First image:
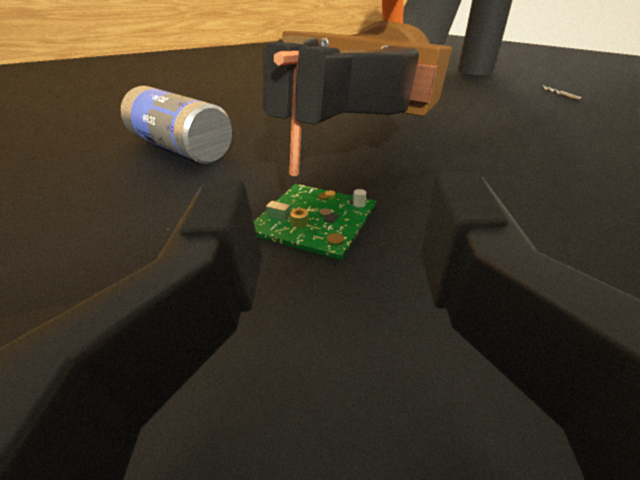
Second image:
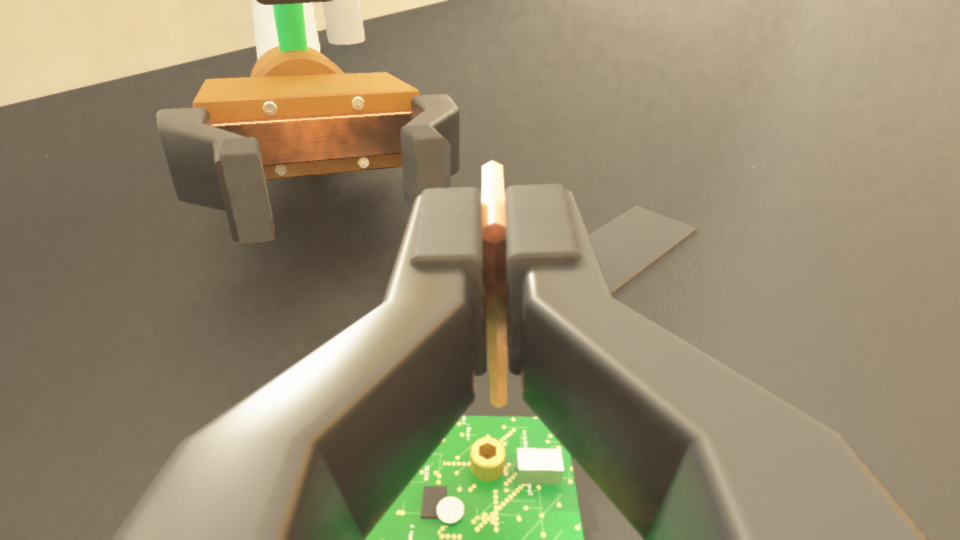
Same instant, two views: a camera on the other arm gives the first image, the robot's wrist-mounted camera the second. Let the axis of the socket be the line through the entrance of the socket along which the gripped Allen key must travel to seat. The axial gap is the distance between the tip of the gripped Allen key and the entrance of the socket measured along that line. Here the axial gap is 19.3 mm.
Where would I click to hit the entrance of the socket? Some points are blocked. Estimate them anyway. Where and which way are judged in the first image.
(299, 212)

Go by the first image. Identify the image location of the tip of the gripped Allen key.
(294, 174)

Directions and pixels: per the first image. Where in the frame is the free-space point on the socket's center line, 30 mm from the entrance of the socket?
(297, 153)

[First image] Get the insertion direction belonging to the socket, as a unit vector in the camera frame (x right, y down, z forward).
[-0.01, 0.81, 0.58]

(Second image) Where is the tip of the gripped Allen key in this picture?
(498, 400)

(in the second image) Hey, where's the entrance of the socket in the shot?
(487, 450)

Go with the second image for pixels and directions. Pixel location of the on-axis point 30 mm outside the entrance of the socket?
(489, 364)

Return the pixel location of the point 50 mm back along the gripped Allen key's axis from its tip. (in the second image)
(493, 214)

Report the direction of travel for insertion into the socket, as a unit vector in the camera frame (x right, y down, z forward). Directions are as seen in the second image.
[0.01, 0.81, 0.59]

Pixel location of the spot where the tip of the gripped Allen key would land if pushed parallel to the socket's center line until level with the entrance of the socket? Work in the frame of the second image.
(496, 452)

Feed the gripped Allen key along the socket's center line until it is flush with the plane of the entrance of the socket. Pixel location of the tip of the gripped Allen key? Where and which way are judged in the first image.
(295, 211)

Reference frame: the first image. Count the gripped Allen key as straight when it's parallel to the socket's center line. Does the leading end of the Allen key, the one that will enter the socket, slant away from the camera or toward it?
toward

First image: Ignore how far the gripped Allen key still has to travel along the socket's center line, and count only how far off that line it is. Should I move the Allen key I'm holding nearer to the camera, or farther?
I should move it nearer.

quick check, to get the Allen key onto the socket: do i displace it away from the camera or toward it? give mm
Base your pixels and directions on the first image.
toward the camera, 1.4 mm

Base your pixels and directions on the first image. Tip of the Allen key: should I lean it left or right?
Right.

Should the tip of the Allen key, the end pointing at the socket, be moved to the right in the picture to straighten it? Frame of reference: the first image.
Yes
